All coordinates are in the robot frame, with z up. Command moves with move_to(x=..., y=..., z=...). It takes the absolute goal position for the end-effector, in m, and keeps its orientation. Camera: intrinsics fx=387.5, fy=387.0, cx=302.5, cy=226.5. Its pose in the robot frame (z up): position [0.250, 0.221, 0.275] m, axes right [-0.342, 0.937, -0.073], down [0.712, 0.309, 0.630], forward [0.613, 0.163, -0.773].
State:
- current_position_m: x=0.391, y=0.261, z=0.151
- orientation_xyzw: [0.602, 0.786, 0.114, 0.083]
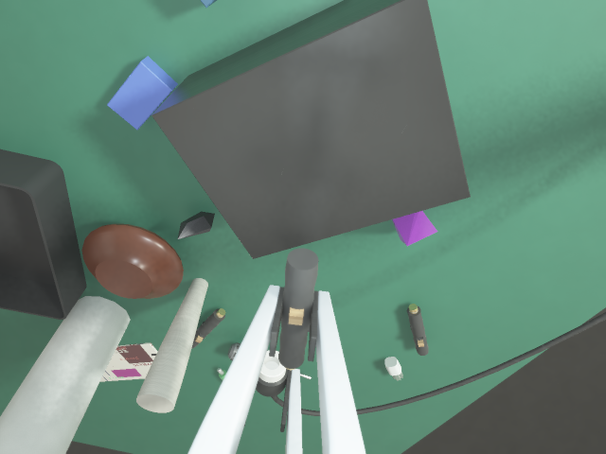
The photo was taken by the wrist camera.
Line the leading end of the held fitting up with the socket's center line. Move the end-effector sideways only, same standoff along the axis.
move_to(x=0.393, y=0.251, z=0.137)
